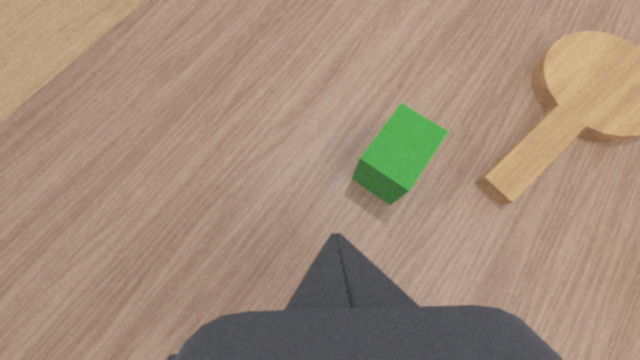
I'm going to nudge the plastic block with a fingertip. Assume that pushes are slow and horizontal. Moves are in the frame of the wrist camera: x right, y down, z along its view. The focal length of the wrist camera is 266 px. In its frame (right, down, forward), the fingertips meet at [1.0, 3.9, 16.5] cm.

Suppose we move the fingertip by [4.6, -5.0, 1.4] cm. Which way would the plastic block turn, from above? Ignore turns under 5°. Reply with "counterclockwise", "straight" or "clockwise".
counterclockwise
